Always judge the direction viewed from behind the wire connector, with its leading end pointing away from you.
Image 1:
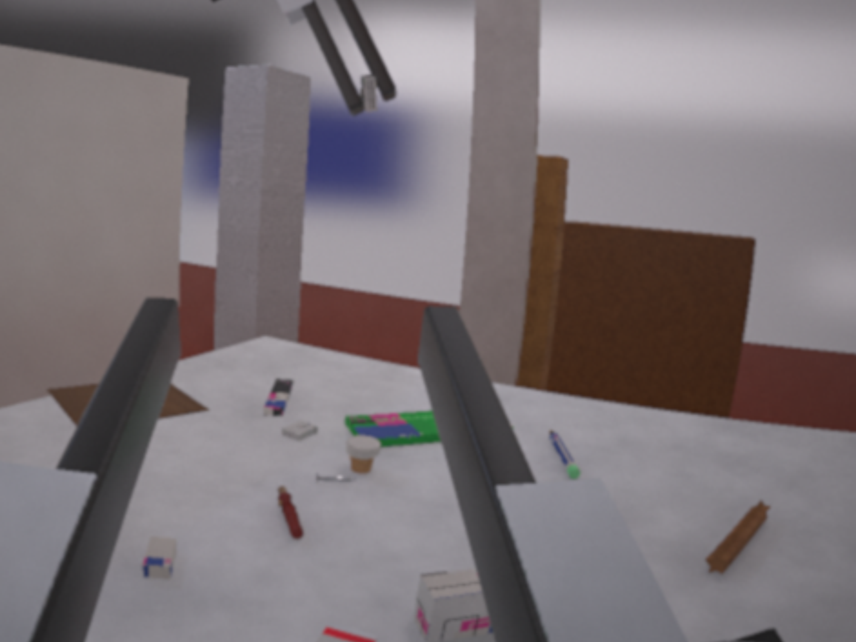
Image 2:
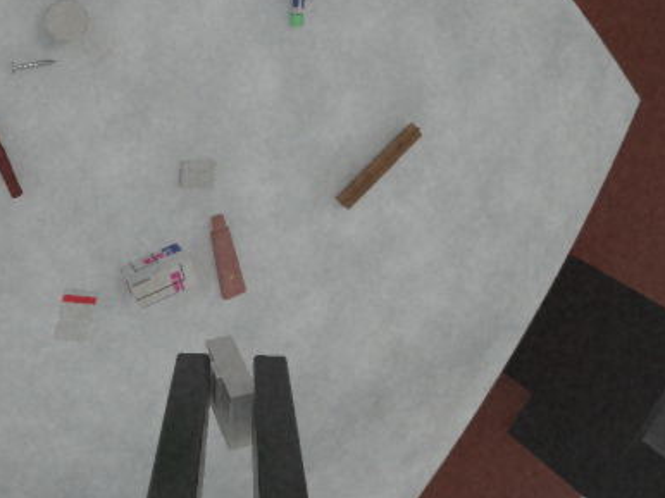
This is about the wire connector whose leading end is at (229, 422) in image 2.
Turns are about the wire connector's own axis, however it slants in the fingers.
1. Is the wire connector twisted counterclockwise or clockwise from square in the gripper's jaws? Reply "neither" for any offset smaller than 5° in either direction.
Counterclockwise

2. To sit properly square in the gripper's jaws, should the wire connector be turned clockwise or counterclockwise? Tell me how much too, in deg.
Clockwise, 20°
